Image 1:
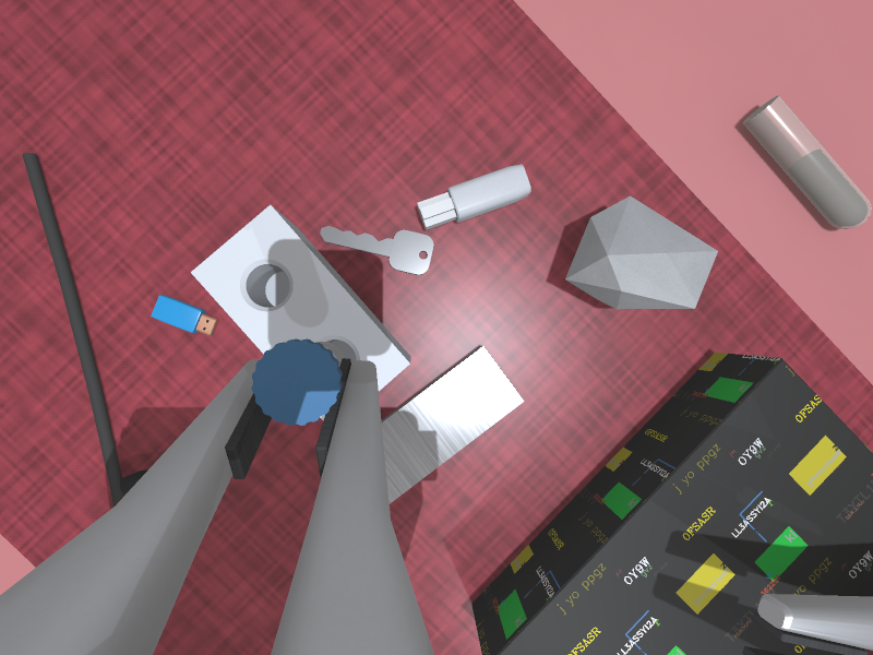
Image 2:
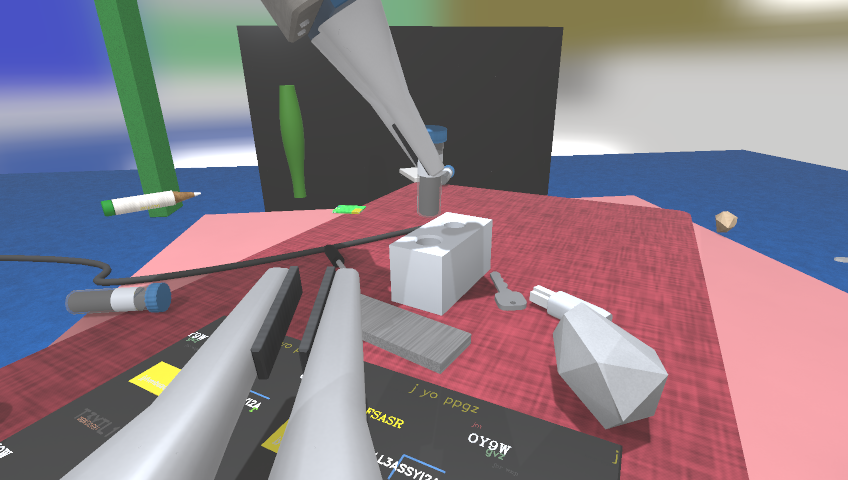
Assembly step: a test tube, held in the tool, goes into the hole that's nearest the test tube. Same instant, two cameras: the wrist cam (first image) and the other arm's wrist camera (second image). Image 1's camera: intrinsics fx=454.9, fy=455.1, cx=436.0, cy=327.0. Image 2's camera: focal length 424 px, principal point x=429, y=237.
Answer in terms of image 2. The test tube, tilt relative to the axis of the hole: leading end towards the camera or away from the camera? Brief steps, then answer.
If it were straight, the test tube would be seen about 72° from end-on
It's seen about 67° from end-on
Its rear end leans 72 - 67 = 5° towards the camera, so its leading end points away from the camera
Answer: away
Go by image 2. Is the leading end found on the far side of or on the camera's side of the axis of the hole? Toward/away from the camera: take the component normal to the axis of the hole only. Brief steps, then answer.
Leading end at x=428, y=213, hole at x=428, y=239
Gap along the axis ≈ 17.9 mm
Pushed straight in, it lands at x=428, y=239
Its miss has a component of 0.5 px away from the camera
Scale that way ≈ 0.55 px/mm
Offset = 0.5 / 0.55 = 0.9 mm
Answer: far side
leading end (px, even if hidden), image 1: x=322, y=363
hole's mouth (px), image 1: x=334, y=361
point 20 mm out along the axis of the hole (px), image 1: x=323, y=365
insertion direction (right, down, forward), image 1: [-0.05, 0.00, 1.00]
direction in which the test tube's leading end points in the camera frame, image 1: [-0.15, 0.00, 0.99]
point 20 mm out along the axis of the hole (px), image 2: x=428, y=211
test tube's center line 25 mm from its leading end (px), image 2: x=429, y=176
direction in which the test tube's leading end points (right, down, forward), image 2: [-0.03, 0.90, 0.44]
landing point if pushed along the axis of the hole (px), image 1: x=331, y=359
